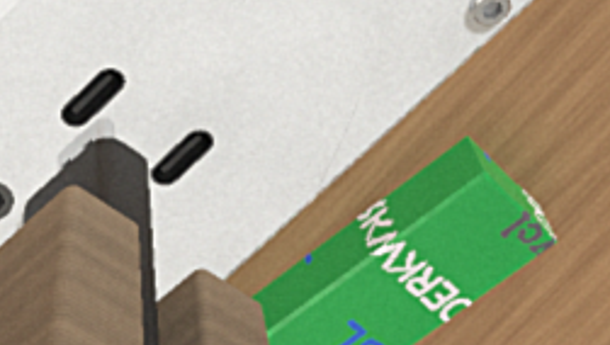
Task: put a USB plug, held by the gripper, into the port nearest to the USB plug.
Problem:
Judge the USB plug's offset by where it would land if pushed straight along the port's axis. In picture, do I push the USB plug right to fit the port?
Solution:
Yes

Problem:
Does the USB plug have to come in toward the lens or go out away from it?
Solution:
out

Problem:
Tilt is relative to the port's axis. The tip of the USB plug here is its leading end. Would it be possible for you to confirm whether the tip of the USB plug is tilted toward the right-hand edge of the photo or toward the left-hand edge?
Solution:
It is tilted toward the right-hand edge.

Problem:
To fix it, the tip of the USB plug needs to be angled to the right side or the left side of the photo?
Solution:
It needs to be angled to the left side.

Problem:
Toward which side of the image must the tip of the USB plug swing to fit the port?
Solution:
Left
